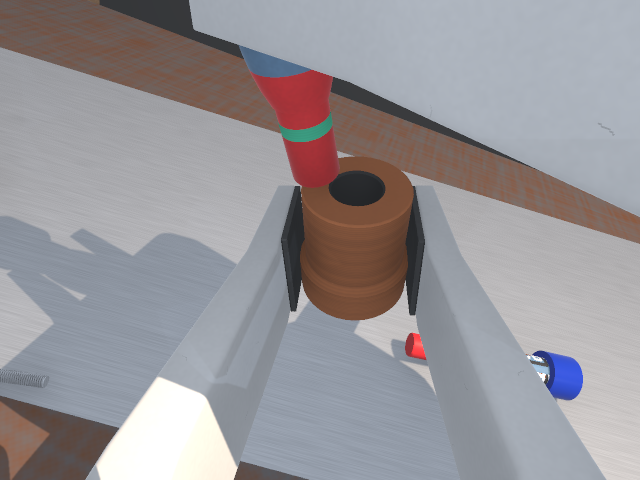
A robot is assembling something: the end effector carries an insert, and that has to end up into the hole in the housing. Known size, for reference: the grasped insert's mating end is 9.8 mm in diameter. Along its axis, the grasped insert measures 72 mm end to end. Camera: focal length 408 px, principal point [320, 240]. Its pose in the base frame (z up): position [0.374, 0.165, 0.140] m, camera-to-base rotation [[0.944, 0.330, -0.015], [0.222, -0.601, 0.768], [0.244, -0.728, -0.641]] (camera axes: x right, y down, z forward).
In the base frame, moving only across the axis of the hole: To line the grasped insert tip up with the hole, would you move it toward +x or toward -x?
+x

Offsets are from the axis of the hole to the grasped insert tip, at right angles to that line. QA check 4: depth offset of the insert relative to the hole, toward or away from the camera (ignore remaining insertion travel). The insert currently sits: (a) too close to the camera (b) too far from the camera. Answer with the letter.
b

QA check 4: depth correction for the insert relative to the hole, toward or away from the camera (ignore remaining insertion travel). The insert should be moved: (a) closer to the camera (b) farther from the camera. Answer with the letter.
a

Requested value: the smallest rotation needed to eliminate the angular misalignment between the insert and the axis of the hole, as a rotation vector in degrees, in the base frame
[-4, 7, 0]

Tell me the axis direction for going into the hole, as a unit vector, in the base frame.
[0.25, 0.14, -0.96]

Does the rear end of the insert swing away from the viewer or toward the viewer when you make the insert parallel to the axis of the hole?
Away

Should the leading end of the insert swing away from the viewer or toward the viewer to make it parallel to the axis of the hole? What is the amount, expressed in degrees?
3° toward
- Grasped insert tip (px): [316, 172]
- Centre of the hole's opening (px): [356, 187]
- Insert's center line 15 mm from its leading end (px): [302, 107]
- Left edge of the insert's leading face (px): [294, 175]
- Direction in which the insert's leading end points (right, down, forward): [0.16, 0.66, 0.74]
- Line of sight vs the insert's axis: 52°
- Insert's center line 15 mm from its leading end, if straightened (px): [313, 105]
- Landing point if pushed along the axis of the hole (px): [316, 175]
